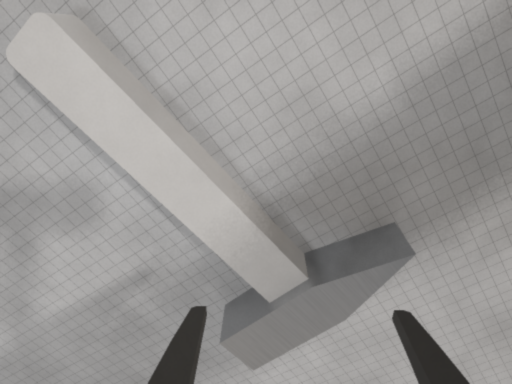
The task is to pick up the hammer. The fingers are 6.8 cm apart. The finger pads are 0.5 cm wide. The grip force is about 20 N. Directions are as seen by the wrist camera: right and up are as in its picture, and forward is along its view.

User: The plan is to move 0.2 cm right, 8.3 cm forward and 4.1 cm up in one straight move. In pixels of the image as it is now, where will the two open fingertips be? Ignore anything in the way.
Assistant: (230, 196) and (340, 198)

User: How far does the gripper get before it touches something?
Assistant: About 5.7 cm
